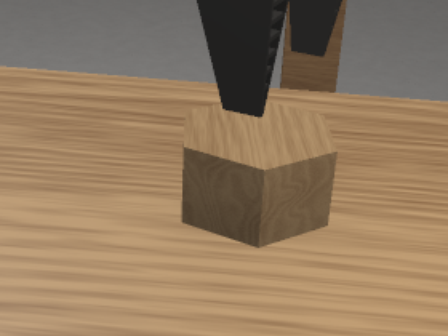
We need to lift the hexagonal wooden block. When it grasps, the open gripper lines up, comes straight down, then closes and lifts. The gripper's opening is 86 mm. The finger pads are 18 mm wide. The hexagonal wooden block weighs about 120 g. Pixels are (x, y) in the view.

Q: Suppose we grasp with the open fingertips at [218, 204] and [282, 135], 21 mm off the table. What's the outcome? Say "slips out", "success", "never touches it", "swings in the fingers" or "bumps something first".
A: success
